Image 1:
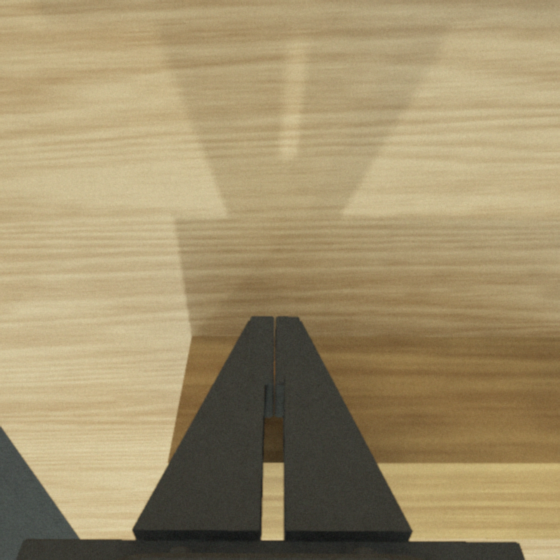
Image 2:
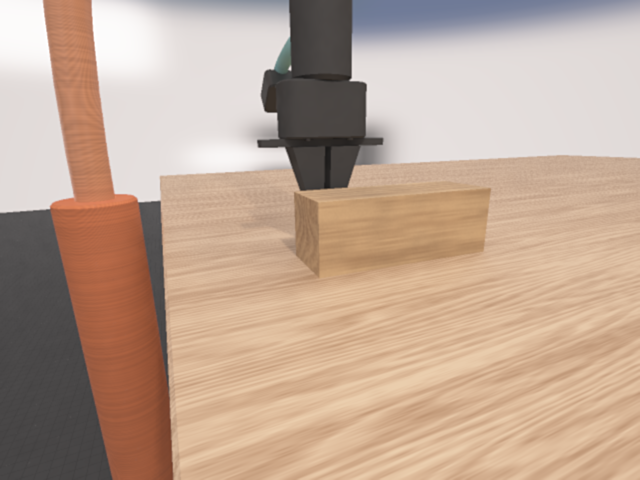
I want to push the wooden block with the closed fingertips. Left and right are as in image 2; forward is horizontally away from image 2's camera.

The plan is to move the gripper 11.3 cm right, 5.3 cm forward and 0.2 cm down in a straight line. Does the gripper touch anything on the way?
No
